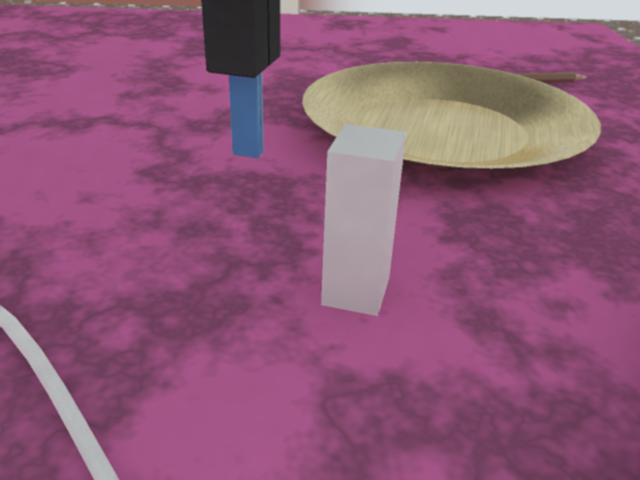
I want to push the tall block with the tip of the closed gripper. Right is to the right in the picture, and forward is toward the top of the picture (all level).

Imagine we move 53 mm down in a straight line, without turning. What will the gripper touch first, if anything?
Nothing
